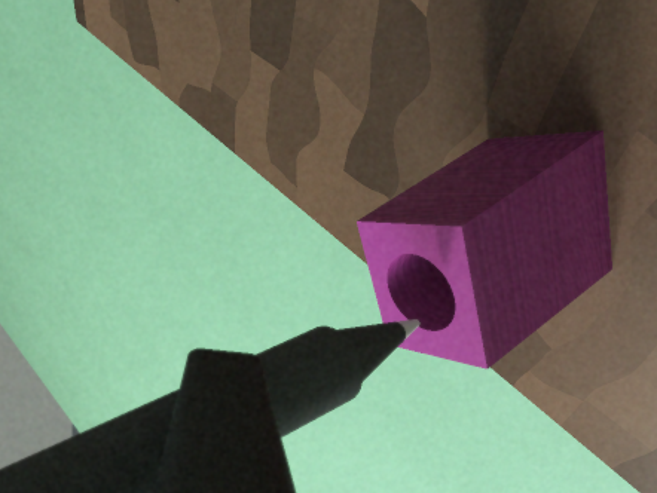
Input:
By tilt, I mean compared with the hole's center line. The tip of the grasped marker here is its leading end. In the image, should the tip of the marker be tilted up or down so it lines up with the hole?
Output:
up
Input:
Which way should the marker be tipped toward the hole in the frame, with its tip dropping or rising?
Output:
rising
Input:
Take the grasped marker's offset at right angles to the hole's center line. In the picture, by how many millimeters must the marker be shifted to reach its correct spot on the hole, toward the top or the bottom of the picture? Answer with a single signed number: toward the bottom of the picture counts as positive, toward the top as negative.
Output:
-4.9 mm
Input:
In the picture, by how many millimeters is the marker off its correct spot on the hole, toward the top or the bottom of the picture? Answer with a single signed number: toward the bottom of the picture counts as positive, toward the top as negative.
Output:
+4.9 mm
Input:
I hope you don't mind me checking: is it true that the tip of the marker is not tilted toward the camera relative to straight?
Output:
Yes
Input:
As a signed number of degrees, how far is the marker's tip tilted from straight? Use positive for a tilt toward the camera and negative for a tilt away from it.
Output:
-11°
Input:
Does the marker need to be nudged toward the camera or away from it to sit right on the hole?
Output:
Away from it
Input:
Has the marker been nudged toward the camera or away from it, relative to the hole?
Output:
Toward it
